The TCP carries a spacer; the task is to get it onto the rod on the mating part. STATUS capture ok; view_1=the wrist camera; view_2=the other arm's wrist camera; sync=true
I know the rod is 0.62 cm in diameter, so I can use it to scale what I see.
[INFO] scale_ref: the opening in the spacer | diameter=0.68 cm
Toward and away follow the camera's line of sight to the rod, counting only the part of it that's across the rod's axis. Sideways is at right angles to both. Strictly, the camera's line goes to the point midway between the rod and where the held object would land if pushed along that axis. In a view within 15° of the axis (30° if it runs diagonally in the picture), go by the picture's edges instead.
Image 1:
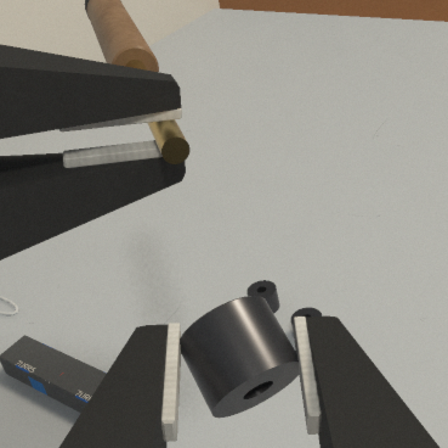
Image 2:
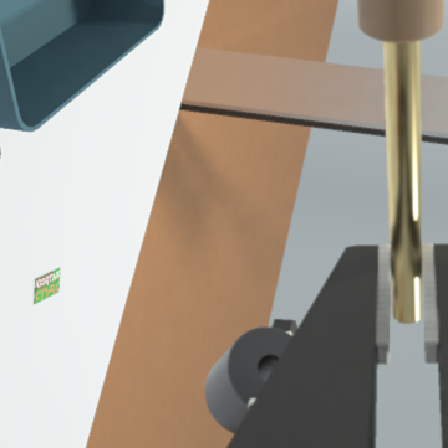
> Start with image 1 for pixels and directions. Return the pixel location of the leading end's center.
(222,323)

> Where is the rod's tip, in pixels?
(175,150)

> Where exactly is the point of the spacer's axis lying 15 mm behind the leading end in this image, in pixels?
(256,386)

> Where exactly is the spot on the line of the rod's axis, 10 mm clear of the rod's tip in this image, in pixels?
(184,168)

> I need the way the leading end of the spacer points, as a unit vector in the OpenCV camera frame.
[-0.46, -0.77, 0.44]

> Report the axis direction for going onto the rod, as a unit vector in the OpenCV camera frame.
[-0.24, -0.43, 0.87]

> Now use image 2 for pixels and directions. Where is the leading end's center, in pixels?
(271,368)

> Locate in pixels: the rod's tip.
(407,312)

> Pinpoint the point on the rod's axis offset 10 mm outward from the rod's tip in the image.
(407,345)

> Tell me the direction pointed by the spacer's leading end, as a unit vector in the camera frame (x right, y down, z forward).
[0.49, -0.55, -0.68]

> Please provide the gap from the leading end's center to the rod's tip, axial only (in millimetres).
21 mm

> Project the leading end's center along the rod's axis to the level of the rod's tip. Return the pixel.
(260,301)

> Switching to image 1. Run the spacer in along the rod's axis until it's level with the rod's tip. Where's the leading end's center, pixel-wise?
(201,273)

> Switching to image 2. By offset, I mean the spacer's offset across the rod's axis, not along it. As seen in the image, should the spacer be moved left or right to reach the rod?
Right

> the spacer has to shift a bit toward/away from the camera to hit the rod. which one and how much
toward, 8 mm

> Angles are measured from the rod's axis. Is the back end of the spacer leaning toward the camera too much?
No

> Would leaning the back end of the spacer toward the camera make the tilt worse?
No

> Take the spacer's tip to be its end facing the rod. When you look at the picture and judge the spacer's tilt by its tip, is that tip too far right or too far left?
The tip is too far right.

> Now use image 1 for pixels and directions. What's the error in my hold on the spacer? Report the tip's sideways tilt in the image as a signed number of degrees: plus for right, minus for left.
-5°
